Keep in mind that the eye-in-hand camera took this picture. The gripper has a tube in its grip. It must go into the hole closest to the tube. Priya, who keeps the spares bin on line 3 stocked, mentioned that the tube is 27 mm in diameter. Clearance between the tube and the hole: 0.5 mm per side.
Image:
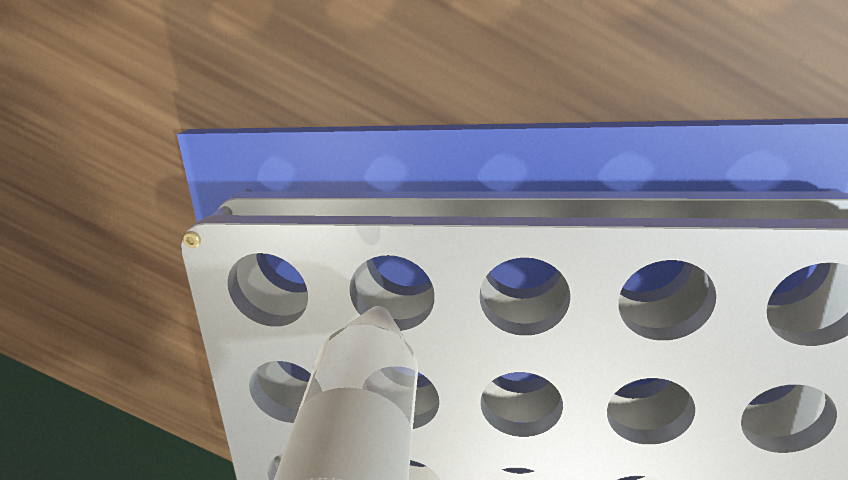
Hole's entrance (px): x=391, y=294
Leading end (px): x=378, y=315
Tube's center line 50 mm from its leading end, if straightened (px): x=332, y=432

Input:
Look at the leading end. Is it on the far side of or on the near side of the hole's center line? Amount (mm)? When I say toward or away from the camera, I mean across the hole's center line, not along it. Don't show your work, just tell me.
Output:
Far side, 1 mm

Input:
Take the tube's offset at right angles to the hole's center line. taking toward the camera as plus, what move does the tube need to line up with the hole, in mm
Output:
+1 mm
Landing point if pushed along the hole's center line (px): x=386, y=295
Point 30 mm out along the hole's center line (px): x=371, y=347

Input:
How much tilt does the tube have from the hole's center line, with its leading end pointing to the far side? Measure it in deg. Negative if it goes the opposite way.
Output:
-0.3
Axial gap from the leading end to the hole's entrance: 12 mm

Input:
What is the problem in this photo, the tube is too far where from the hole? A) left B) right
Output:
A

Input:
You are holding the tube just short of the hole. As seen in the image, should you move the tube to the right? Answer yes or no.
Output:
Yes
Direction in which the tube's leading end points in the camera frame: [0.05, -0.44, 0.90]
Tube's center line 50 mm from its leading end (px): x=351, y=439
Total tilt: 5.4°
